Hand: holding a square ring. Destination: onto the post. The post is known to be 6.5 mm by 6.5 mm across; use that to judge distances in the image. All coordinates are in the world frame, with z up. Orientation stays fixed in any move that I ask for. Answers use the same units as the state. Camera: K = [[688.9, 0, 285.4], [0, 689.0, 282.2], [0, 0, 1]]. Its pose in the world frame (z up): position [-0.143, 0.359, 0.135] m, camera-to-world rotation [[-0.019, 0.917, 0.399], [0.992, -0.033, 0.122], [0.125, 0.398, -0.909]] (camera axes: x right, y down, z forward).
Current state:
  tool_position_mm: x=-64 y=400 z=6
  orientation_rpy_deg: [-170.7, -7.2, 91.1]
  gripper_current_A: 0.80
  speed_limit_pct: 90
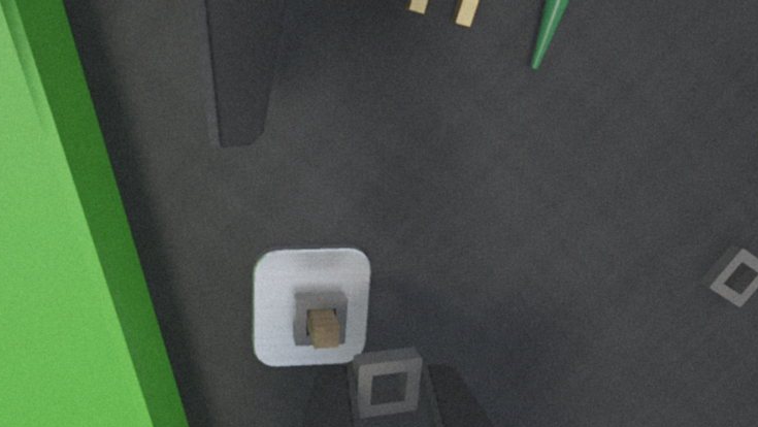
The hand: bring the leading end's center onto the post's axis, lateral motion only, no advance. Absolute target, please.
x=-59 y=393 z=6

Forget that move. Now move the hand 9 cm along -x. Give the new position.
x=-154 y=400 z=6
